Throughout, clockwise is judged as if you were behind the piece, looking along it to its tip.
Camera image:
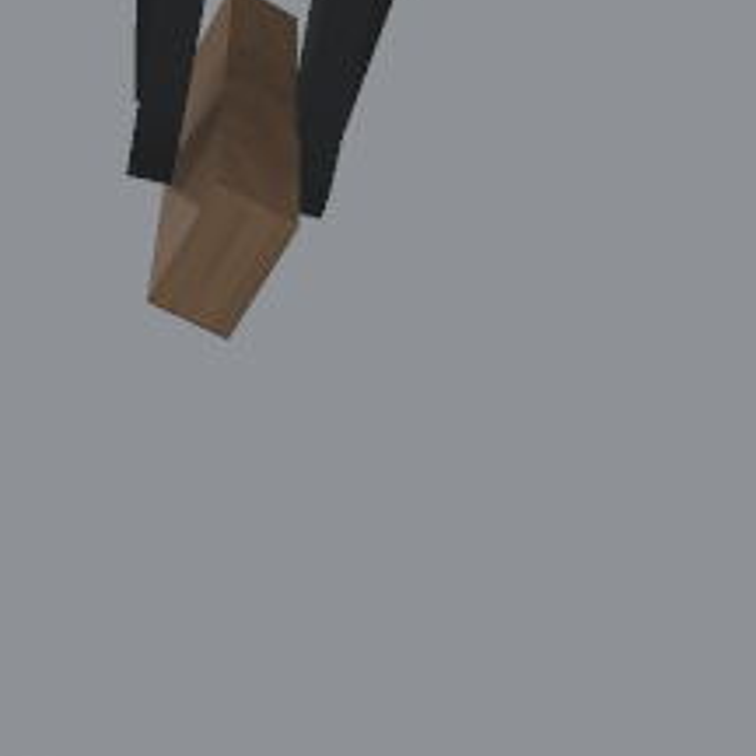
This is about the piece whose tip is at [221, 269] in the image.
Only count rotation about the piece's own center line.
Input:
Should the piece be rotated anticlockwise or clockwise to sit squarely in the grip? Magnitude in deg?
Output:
Clockwise, 16°
